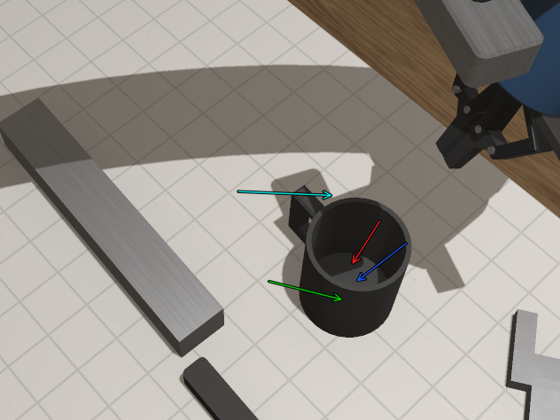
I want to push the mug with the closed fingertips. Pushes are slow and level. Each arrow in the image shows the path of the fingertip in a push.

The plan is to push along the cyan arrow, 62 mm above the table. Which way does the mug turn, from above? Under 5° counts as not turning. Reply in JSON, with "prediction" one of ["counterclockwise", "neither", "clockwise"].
{"prediction": "clockwise"}

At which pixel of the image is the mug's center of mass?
(345, 266)

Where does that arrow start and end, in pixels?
From (238, 191) to (330, 195)
